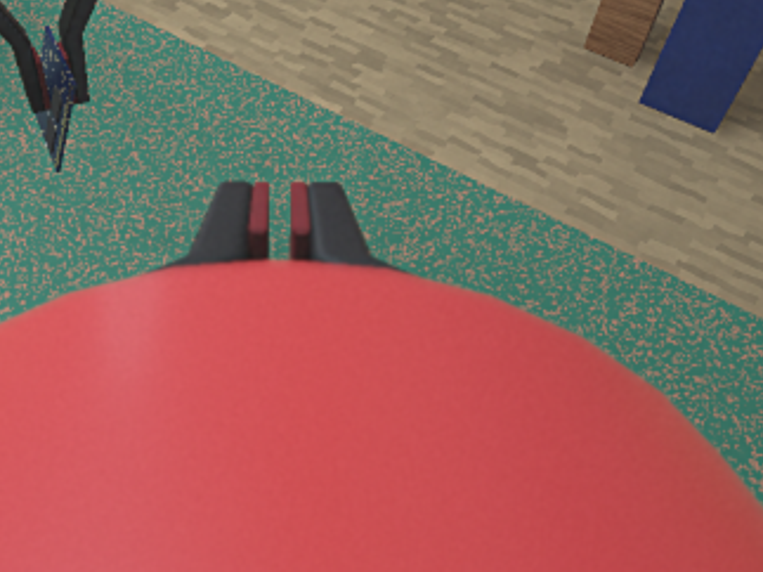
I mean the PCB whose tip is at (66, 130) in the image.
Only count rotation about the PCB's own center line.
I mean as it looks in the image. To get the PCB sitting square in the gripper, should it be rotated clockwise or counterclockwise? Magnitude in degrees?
counterclockwise, 20 degrees

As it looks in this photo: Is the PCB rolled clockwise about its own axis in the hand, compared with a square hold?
yes
